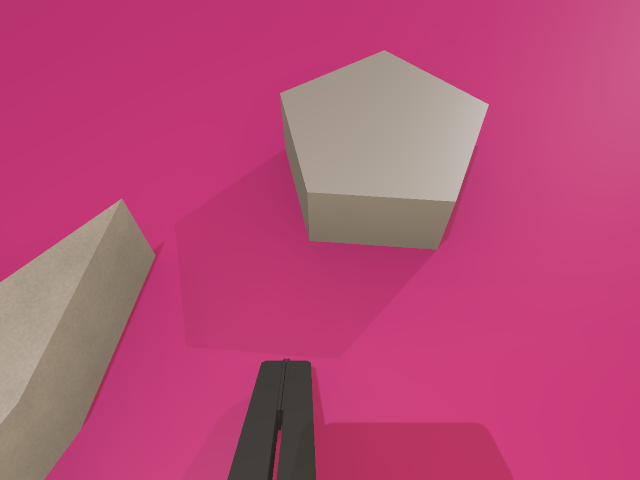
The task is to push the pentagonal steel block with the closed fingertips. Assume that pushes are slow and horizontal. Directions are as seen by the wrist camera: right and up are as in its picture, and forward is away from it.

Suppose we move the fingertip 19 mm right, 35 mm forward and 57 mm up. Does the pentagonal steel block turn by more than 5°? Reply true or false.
true

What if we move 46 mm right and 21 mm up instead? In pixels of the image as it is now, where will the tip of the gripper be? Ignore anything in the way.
(457, 289)

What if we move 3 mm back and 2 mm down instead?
(286, 378)

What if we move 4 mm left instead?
(271, 368)

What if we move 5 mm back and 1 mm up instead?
(285, 369)

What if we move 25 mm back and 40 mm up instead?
(279, 216)
